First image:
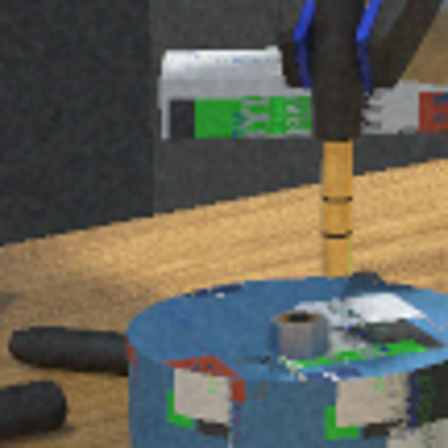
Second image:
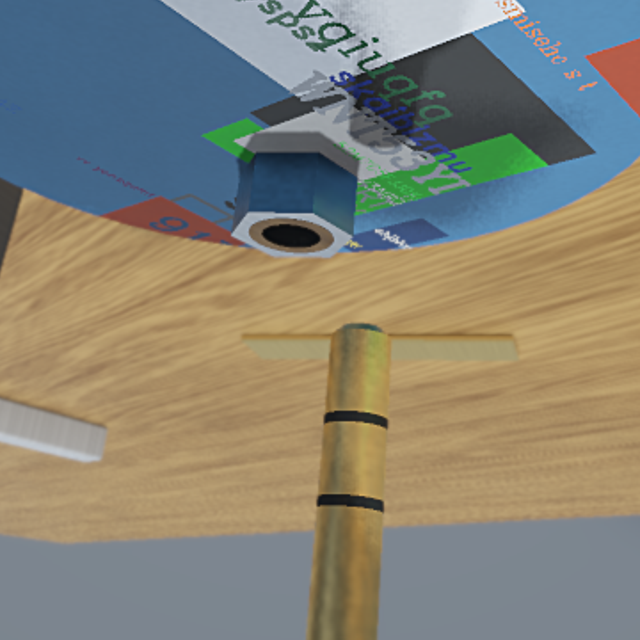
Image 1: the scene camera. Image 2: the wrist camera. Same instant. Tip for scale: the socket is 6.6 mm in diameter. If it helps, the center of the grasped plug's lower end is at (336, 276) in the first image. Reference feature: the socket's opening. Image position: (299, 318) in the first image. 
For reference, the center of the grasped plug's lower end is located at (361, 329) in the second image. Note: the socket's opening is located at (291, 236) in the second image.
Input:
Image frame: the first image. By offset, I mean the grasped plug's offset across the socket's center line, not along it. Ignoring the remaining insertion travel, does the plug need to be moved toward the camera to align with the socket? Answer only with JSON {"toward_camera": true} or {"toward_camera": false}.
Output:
{"toward_camera": false}
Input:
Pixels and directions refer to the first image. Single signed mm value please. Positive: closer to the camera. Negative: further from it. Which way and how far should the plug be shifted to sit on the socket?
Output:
-2.4
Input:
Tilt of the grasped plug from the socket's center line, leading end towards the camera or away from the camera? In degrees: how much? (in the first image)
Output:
0°
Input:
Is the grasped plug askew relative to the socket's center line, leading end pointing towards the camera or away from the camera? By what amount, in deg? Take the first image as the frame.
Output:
0°
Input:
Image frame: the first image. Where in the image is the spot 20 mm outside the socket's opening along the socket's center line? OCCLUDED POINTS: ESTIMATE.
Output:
(299, 227)
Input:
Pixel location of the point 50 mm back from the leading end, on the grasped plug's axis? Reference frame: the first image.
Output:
(338, 37)
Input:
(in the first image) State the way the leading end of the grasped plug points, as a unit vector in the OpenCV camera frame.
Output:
[0.04, 0.89, 0.46]
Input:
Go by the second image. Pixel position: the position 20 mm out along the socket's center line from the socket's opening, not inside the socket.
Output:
(270, 422)
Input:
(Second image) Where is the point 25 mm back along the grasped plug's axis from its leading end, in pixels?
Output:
(343, 600)
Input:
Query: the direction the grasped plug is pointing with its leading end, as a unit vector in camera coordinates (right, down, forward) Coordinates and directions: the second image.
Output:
[0.09, -0.86, 0.50]
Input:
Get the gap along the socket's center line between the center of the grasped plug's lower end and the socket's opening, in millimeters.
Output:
9.9 mm
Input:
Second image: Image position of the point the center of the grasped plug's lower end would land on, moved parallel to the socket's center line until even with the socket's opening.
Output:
(367, 241)
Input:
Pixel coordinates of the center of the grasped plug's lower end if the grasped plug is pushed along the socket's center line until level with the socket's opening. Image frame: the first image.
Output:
(336, 321)
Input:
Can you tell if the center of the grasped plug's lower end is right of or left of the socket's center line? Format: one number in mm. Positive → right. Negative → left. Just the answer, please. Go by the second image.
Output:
8.4
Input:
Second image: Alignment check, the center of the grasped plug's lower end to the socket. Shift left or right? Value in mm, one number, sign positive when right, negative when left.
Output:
-8.4
